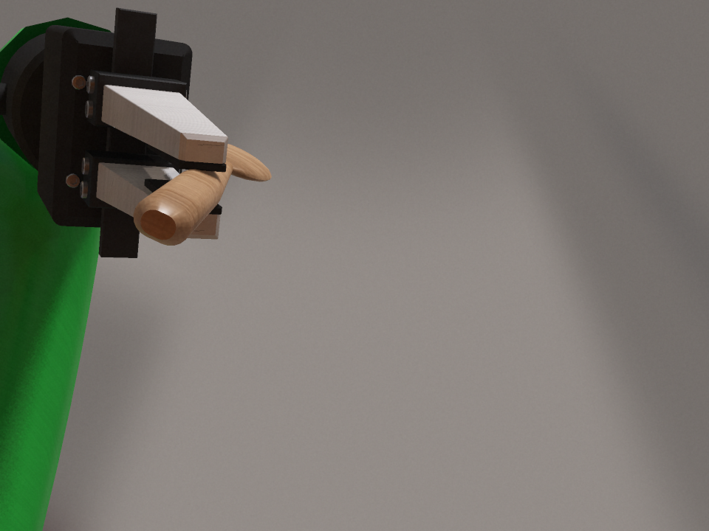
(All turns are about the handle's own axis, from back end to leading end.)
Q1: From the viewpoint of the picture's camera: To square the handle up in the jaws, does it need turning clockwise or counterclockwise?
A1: Counterclockwise

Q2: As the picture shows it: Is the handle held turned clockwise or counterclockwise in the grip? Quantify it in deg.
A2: Clockwise, 19 degrees

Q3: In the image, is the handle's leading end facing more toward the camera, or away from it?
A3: Toward

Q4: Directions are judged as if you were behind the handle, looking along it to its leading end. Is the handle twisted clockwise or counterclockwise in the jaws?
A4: Counterclockwise

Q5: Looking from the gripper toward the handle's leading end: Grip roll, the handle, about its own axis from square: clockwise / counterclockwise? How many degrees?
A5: Counterclockwise, 19 degrees
